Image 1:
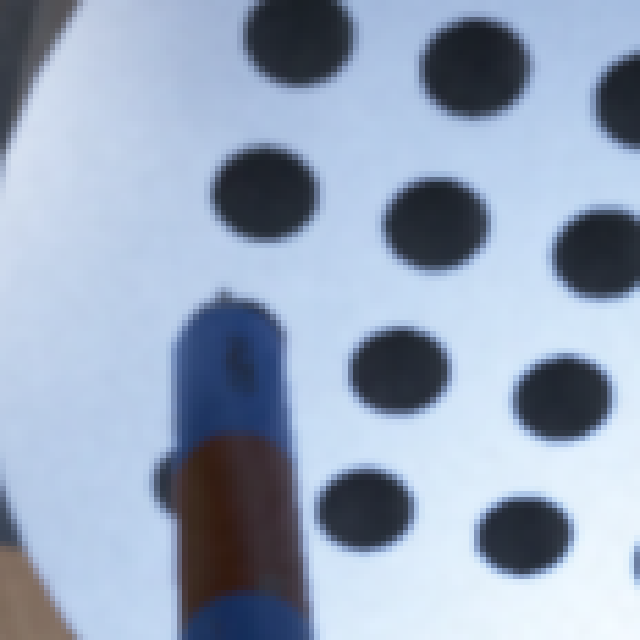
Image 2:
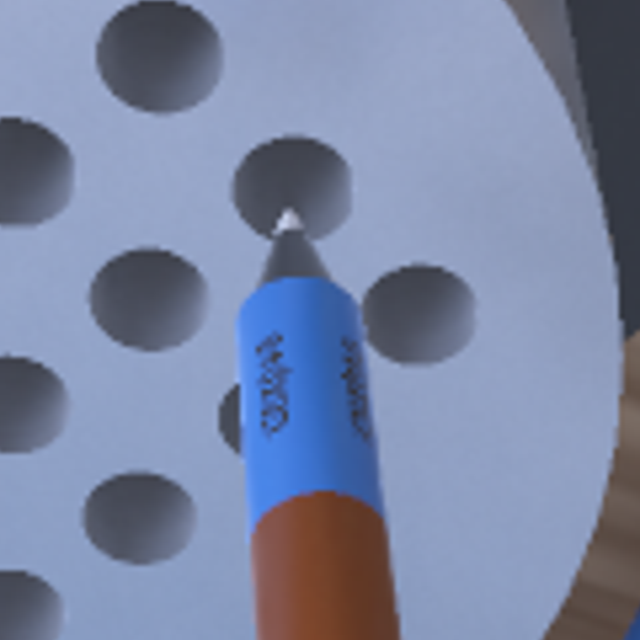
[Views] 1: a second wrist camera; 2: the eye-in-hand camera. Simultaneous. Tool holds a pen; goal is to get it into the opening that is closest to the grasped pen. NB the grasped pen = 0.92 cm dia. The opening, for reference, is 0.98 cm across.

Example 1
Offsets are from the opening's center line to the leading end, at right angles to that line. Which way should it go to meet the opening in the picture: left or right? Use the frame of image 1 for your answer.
Right
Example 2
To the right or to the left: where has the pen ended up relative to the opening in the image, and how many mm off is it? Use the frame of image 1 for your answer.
To the left, 3 mm
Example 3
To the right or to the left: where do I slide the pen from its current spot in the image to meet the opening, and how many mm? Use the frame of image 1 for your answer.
To the right, 3 mm
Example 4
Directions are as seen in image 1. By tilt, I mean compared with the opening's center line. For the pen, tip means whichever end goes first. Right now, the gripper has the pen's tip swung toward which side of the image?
Left
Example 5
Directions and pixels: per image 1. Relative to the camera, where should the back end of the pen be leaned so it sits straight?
Away from the camera
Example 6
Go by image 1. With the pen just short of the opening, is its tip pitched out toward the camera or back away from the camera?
Back away from the camera
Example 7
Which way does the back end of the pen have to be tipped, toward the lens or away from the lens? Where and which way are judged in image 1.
Away from the lens
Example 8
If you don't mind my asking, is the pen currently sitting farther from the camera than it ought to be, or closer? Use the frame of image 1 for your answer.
farther
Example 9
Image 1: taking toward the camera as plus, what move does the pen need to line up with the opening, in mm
+3 mm
